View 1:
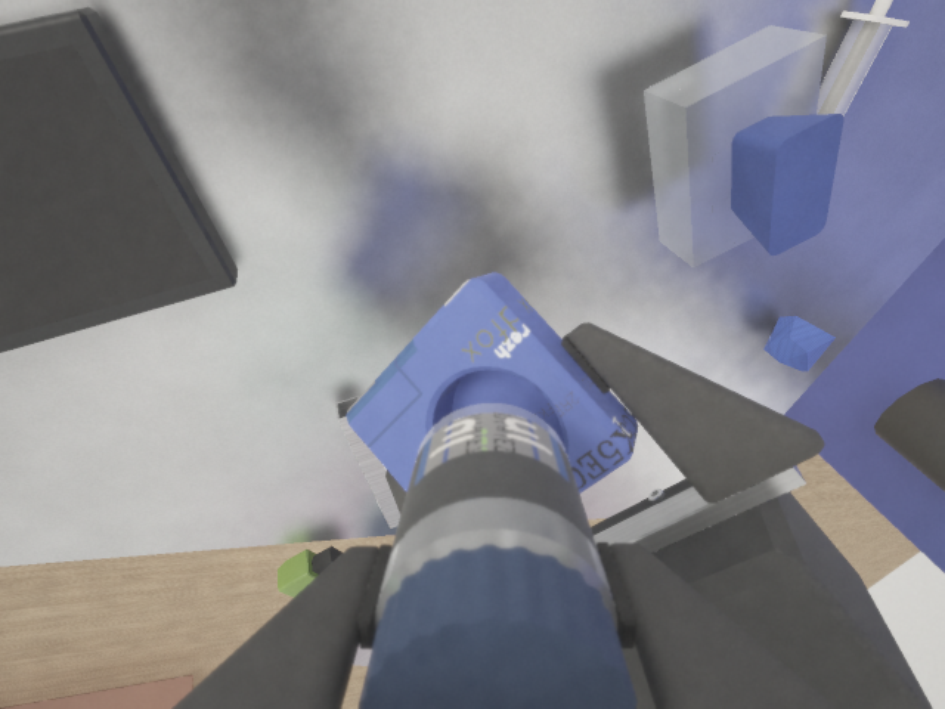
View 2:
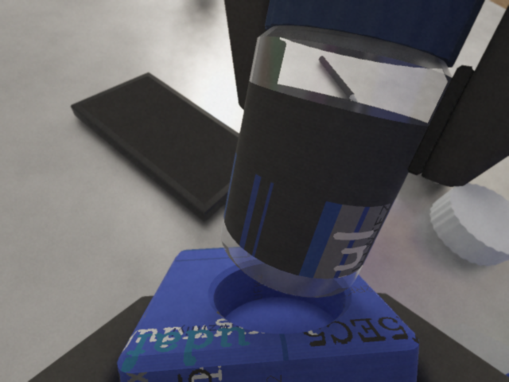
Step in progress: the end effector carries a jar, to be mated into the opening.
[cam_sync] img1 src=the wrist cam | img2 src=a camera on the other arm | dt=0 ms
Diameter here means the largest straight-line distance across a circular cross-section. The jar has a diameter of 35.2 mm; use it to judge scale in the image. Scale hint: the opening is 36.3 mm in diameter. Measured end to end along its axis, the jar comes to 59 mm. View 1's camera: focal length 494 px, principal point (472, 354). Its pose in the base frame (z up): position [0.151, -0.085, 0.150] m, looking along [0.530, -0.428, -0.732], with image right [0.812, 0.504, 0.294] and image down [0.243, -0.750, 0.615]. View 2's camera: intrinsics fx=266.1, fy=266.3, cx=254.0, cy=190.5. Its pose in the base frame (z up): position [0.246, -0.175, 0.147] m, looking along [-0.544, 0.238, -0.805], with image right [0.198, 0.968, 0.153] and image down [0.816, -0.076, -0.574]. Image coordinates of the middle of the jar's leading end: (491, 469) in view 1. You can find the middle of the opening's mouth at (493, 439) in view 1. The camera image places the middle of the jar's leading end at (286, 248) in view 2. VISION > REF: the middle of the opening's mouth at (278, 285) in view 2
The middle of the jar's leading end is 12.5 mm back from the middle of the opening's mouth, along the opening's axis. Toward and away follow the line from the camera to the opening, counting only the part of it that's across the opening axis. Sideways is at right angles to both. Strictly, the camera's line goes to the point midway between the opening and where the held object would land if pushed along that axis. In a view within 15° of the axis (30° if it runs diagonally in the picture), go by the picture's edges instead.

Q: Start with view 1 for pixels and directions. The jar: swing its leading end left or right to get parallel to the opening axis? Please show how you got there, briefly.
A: Leading end at (491, 469)
50 mm back along its center line: (496, 662)
If it were straight, that would be at (369, 630)
The difference has a component of 118.5 px right
At about 7.48 px/mm, that's 118.5 / 7.48 = 15.8 mm
Its back end leans asin(15.8 / 50) = 18° that way, so its leading end points left
Answer: right
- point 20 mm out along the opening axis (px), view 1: (461, 476)
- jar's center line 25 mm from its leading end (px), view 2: (316, 158)
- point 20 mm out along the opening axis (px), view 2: (276, 216)
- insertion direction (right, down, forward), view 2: [0.04, 0.99, 0.17]
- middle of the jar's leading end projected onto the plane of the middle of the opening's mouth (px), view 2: (287, 292)
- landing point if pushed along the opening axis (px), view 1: (508, 447)
